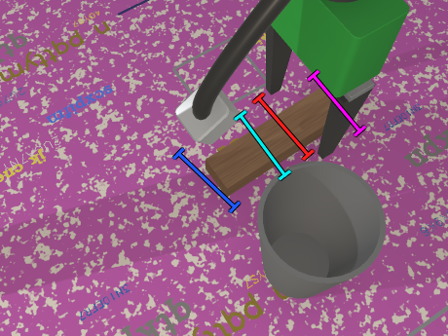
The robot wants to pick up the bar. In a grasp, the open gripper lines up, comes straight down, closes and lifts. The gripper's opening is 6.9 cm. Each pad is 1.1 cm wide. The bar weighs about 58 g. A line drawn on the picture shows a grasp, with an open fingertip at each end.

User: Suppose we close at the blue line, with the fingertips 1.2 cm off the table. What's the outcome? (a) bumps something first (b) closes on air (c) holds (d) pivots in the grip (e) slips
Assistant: e
